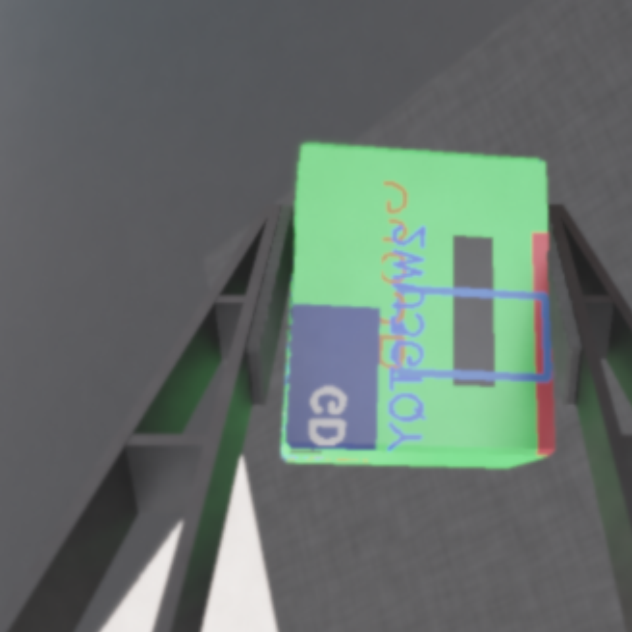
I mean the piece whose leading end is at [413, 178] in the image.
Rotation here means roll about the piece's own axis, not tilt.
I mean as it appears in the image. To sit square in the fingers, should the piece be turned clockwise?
no

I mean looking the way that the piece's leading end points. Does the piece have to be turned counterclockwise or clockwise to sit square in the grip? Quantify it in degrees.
counterclockwise, 9°
